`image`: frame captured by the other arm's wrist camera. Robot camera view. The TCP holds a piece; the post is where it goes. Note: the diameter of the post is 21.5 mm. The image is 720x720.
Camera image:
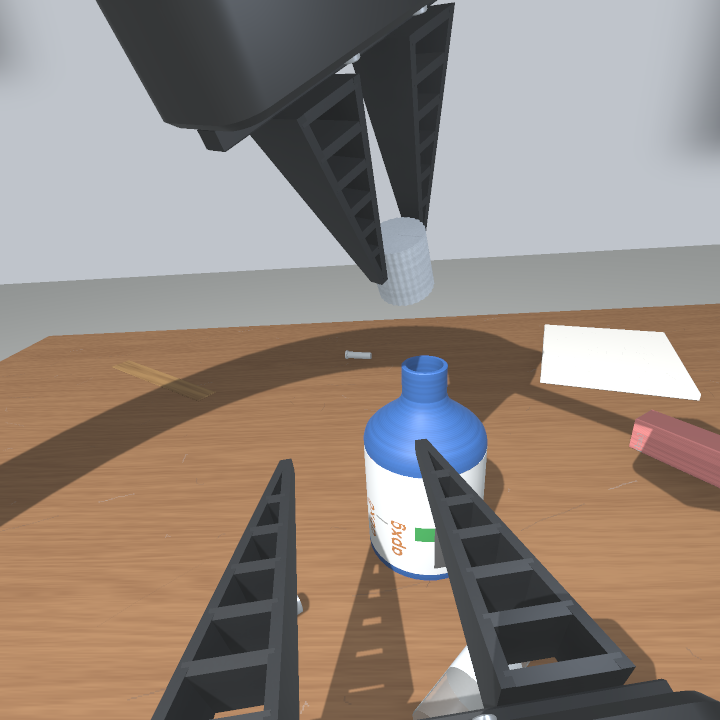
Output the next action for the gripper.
Tilt the piece's back end 9° right and 26° farther from the camera, pivoting on its bottom. Shift the piece 8.2 mm right and 17.4 mm closer to the camera. Then push it straight on.

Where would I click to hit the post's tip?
[424, 364]

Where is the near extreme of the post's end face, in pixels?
[424, 373]

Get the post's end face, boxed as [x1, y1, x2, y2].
[402, 355, 446, 373]

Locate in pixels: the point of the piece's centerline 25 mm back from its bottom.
[396, 243]

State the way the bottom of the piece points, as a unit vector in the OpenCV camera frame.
[0.26, 0.63, 0.73]

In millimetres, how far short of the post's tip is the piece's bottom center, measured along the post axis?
32.6 mm

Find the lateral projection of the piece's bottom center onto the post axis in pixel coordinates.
[424, 296]

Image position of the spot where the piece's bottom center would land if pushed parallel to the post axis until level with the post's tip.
[407, 350]

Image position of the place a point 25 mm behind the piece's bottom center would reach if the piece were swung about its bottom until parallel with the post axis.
[405, 232]
